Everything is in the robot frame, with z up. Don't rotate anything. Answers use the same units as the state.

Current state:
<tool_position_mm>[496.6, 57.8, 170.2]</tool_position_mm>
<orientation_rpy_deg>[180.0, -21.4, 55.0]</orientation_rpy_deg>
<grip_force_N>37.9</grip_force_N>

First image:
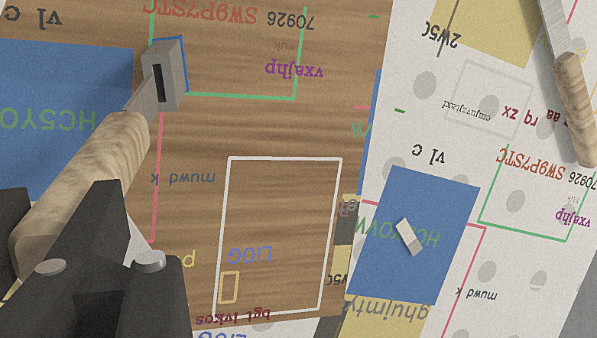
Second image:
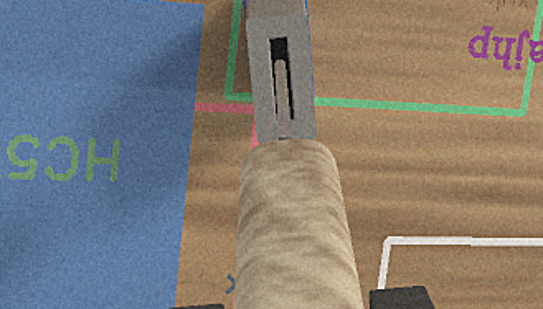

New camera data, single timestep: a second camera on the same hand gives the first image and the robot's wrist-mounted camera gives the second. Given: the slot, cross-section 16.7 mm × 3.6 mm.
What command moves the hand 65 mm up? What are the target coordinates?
[496.6, 57.8, 235.2]
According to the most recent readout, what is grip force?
37.9 N
